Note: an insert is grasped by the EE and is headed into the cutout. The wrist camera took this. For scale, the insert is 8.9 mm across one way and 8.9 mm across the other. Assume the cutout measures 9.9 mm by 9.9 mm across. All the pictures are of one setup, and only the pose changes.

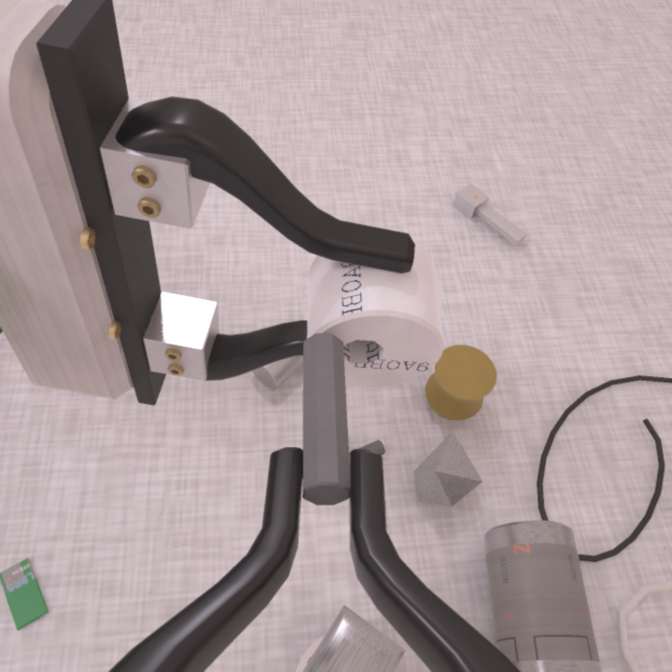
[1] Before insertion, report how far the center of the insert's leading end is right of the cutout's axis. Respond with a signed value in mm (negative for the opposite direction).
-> -9

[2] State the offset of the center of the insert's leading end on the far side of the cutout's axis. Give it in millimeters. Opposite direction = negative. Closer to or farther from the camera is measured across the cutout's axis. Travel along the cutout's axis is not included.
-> -6

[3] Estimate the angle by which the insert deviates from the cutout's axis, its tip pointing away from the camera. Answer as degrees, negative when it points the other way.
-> 6.0

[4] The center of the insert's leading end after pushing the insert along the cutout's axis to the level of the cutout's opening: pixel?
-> (323, 339)

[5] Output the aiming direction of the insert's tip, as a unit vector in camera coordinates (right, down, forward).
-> [-0.04, -0.75, 0.66]

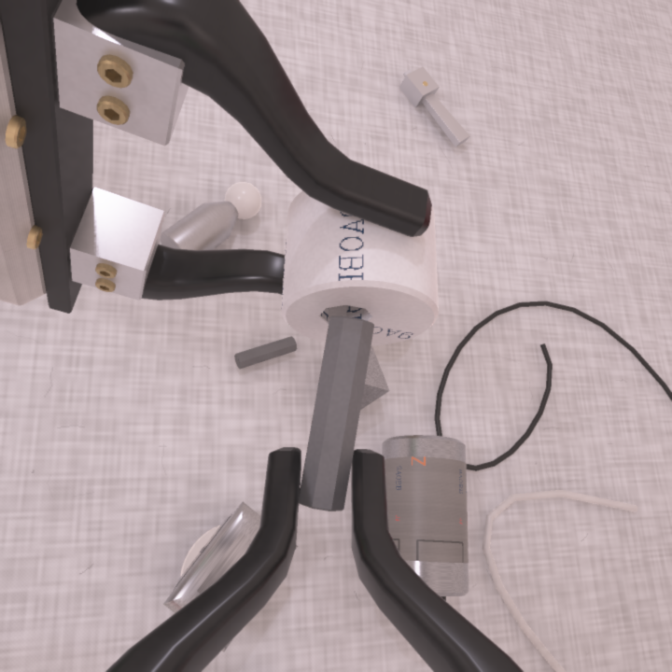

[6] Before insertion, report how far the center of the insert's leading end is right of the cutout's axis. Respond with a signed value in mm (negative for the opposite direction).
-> 1

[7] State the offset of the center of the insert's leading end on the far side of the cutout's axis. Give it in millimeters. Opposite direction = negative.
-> -3

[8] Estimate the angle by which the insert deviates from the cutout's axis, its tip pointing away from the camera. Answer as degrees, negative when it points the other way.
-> -16.1

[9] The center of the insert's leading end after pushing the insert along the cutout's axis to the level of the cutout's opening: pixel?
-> (352, 311)

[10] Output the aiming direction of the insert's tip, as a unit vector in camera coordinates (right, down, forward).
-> [0.17, -0.98, 0.09]

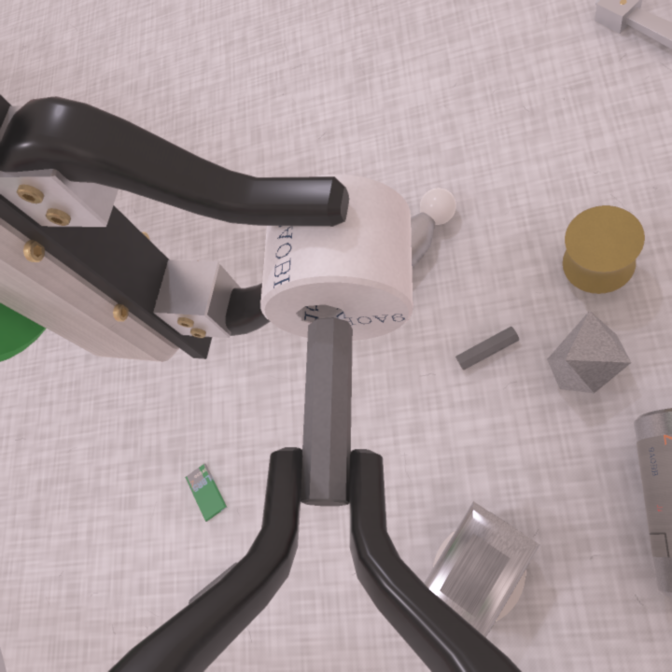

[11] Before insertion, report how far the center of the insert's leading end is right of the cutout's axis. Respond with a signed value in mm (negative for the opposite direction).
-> 2

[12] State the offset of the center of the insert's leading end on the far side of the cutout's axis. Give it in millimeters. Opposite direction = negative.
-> 0

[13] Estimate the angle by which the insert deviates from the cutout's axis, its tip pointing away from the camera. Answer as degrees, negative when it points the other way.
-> 0.0

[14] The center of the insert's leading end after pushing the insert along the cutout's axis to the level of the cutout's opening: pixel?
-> (330, 314)

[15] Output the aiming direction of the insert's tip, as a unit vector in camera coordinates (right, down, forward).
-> [0.02, -0.93, 0.37]

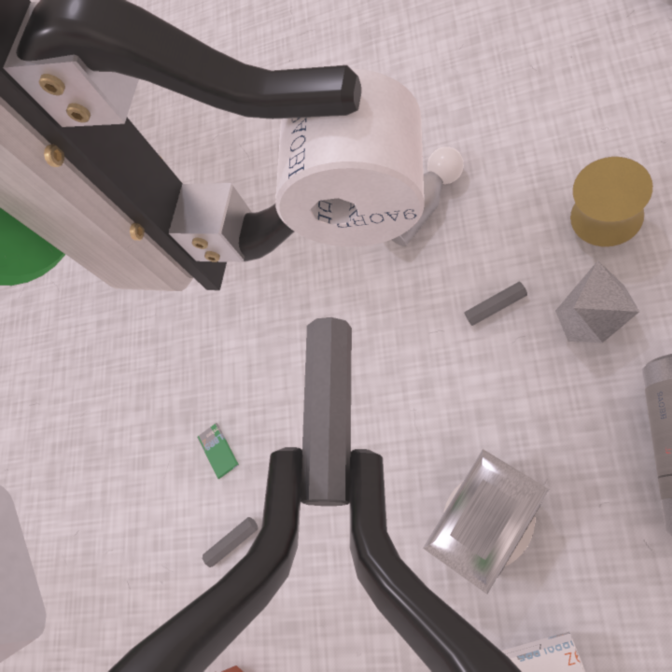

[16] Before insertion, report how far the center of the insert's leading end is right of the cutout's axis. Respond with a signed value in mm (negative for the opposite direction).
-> 0

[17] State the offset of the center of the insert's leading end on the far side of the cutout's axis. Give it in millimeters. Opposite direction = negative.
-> 5

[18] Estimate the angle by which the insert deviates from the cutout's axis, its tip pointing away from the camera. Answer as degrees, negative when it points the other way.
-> 0.1

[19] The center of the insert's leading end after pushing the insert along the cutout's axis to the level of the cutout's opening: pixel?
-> (332, 223)

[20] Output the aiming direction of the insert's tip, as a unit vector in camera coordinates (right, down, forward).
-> [0.02, -0.93, 0.36]

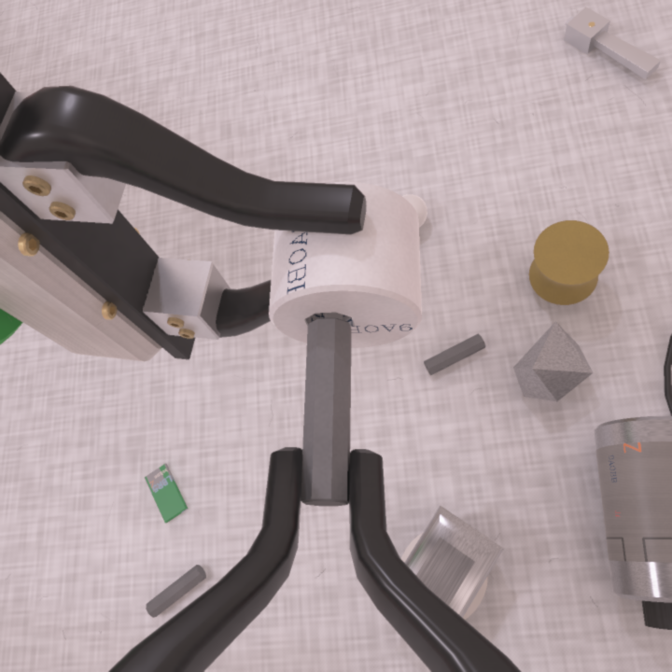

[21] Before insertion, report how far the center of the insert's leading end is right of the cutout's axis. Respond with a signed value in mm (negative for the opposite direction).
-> 0

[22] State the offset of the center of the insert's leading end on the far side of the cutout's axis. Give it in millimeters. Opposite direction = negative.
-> 0

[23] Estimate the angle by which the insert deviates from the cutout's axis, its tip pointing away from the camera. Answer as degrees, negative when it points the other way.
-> 0.0

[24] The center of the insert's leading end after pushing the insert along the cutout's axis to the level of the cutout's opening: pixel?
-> (329, 322)

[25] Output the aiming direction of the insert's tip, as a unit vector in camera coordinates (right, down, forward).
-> [0.02, -0.93, 0.37]

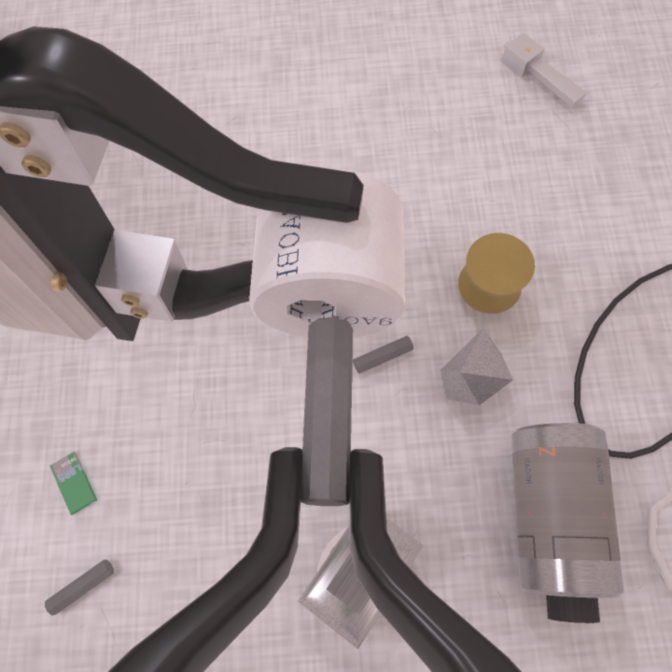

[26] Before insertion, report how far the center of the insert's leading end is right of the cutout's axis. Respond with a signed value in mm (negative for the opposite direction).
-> 4

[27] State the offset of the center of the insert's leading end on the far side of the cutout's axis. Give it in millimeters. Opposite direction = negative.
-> 3

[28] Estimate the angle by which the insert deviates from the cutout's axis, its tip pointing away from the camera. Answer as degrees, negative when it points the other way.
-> 0.0

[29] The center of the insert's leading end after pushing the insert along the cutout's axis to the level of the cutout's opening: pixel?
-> (331, 317)

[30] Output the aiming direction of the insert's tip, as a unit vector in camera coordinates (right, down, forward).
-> [0.03, -0.93, 0.37]

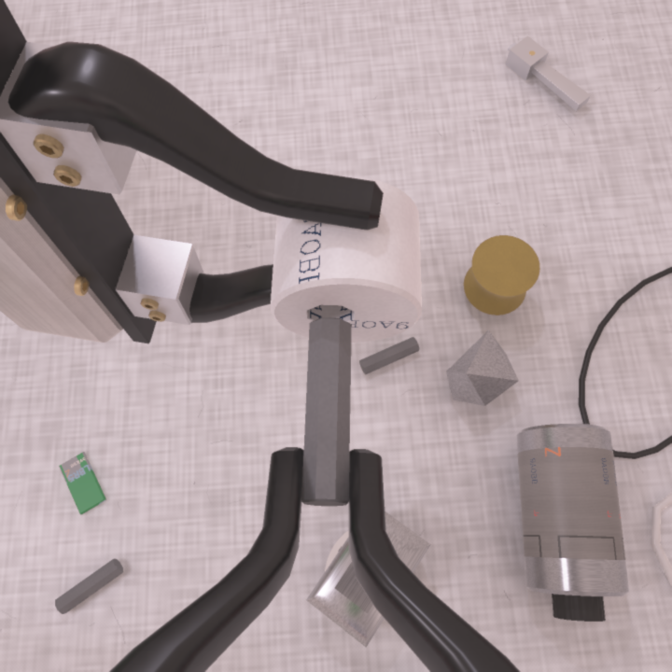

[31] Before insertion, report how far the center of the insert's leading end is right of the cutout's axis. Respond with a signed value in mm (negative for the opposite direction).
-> 0

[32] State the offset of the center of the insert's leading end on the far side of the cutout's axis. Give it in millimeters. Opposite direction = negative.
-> 0

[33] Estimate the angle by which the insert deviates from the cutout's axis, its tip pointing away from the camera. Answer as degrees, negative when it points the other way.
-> 0.0

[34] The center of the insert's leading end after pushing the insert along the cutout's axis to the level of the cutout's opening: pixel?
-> (330, 315)

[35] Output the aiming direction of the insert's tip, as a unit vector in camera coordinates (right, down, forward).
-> [0.02, -0.93, 0.37]

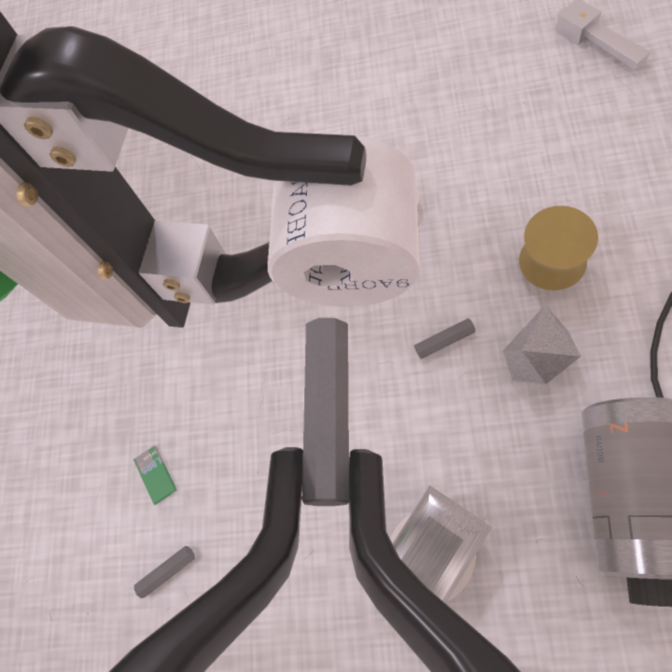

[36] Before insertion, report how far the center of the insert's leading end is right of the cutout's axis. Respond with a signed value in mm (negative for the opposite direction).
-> 0

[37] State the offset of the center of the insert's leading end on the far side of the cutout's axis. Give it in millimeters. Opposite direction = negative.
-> 3

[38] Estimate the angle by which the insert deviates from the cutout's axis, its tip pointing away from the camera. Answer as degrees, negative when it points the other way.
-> 0.1

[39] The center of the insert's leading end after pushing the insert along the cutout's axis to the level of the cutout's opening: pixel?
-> (328, 282)

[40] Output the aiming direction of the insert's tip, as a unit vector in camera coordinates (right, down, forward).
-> [0.00, -0.93, 0.37]
